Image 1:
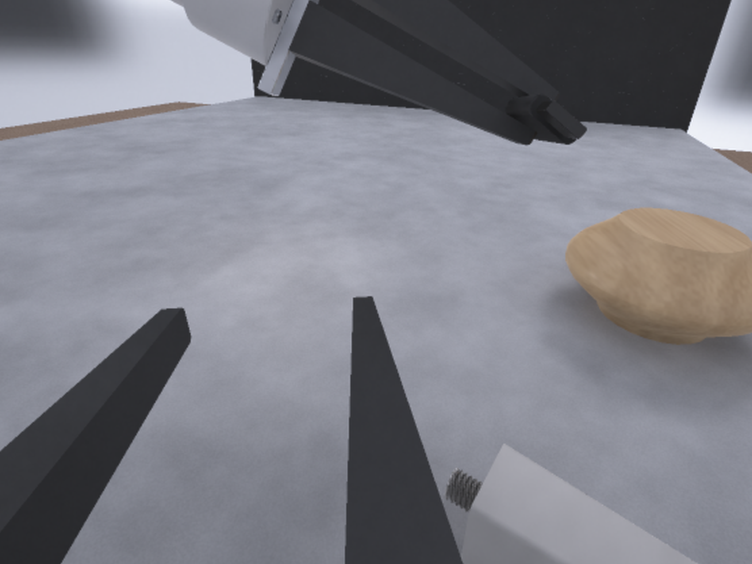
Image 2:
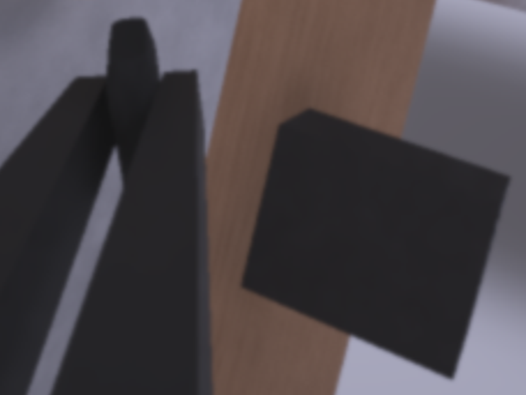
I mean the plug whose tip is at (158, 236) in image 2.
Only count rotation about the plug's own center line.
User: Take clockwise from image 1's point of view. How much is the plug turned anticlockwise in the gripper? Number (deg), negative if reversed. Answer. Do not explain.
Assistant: -10
